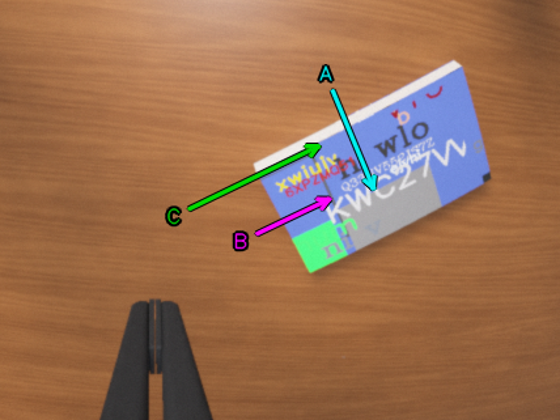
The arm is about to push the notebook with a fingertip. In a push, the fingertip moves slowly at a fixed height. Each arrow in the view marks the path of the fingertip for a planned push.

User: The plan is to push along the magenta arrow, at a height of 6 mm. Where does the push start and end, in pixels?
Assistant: From (257, 233) to (329, 199)

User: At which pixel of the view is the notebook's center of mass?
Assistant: (381, 172)

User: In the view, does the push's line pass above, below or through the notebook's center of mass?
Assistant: Through it

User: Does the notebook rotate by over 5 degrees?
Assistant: No
